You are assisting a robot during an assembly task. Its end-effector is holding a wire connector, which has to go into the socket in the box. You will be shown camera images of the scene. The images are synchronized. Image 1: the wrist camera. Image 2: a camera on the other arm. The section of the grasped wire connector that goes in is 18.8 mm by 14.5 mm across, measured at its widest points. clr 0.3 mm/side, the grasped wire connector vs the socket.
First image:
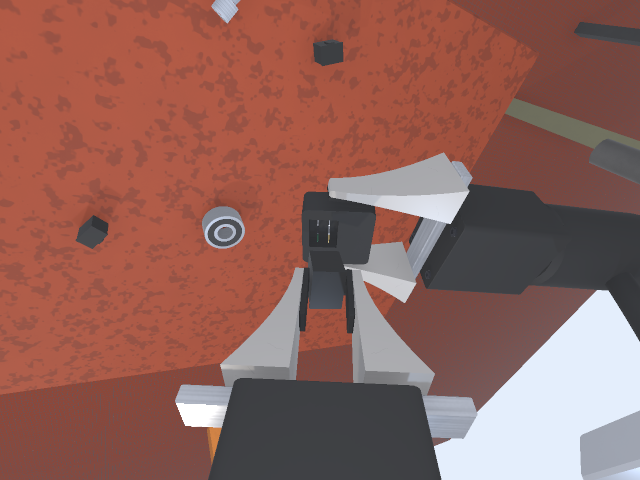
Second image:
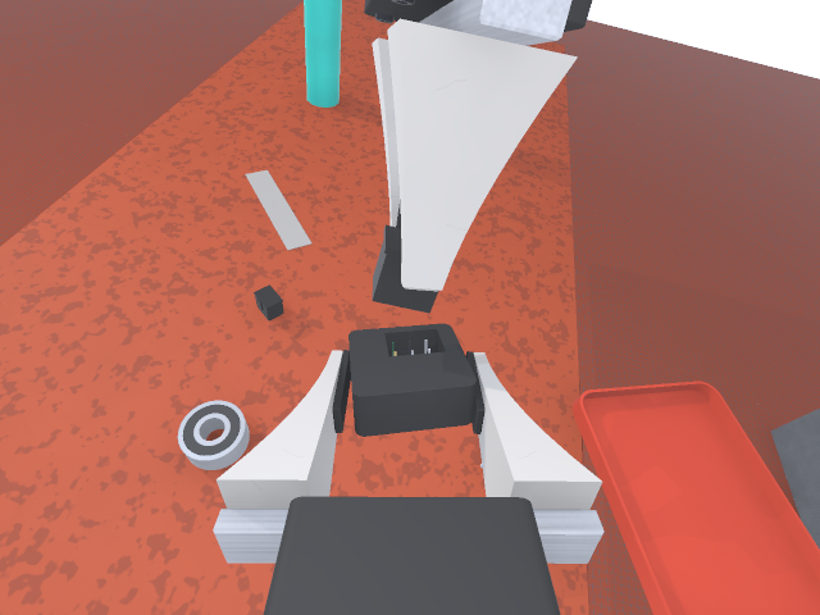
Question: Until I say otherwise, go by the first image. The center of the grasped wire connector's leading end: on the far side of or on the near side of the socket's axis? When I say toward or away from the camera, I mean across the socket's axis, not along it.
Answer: far side

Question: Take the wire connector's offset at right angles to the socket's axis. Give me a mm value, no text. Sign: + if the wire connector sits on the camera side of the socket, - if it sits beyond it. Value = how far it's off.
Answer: -4.8

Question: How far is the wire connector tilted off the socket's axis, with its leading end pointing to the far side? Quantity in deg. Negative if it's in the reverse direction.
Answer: 15

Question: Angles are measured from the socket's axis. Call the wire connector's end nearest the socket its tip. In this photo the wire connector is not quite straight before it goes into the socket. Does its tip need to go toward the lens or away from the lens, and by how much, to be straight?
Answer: Toward the lens, 15°

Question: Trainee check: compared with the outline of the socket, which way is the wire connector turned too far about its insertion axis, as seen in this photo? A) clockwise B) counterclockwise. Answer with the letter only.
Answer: A

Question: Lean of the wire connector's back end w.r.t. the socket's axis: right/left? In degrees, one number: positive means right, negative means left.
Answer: 9

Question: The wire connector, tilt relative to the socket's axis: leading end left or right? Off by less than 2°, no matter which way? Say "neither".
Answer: left

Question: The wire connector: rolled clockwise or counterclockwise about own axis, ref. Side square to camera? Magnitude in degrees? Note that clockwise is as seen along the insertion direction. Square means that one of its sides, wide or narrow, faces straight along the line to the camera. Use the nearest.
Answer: 17° clockwise
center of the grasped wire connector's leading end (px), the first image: (322, 267)
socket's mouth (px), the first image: (323, 234)
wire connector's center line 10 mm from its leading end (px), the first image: (325, 278)
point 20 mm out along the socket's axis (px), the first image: (322, 262)
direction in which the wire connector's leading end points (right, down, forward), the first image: [-0.12, -0.47, 0.87]
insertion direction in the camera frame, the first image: [0.04, -0.69, 0.72]
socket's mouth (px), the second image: (414, 342)
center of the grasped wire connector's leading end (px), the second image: (400, 295)
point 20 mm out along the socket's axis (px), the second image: (414, 290)
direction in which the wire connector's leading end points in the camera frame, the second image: [-0.29, 0.79, 0.55]
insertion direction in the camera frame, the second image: [-0.01, 0.88, 0.48]
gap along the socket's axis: 18.9 mm
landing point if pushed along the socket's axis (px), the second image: (400, 343)
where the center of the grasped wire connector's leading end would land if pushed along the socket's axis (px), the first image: (323, 240)

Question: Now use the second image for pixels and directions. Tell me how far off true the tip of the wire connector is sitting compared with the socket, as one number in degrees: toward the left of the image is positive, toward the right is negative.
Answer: 16°

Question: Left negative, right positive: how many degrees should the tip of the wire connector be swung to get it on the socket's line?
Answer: 16°
